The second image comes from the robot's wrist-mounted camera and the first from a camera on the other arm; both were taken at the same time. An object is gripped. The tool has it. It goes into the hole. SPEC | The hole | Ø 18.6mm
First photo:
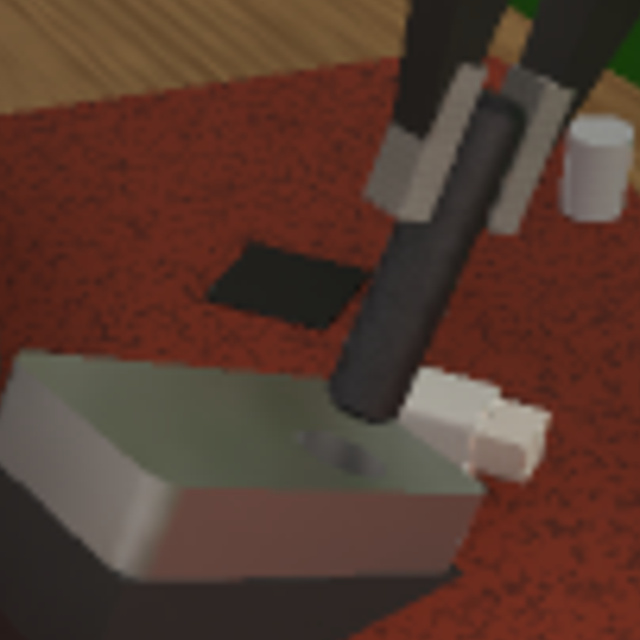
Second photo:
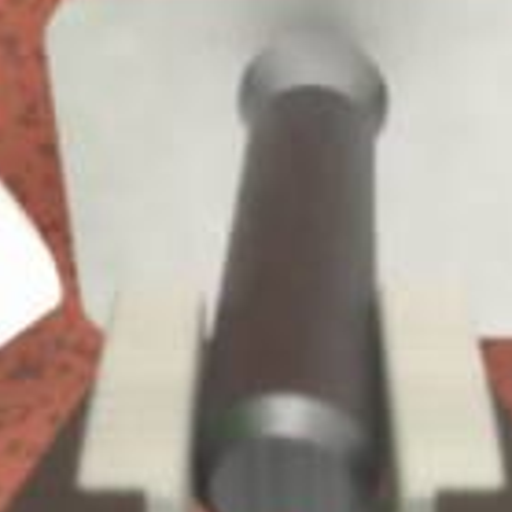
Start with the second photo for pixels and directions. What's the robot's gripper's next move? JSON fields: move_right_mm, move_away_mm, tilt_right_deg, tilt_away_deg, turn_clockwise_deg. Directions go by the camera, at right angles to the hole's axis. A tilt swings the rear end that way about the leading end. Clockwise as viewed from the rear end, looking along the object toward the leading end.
{"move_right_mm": -0.2, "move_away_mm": -0.2, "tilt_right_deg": 0, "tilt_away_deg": 0, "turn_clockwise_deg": 0}
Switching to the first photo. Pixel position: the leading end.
[358, 411]
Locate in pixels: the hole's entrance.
[341, 453]
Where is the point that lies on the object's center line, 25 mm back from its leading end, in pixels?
[410, 289]
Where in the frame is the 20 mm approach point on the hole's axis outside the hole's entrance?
[382, 358]
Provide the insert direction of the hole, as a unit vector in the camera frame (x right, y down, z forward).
[-0.36, 0.85, 0.37]
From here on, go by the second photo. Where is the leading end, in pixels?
[311, 136]
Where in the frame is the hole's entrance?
[312, 104]
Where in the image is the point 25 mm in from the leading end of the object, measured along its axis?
[302, 243]
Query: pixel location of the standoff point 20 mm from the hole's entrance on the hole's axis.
[306, 178]
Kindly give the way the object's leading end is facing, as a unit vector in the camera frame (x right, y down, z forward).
[0.05, -0.47, 0.88]
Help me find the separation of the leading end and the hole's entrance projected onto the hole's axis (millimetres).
8.9
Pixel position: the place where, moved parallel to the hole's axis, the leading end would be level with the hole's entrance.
[313, 105]
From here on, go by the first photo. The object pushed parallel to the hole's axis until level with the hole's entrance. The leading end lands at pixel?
[340, 453]
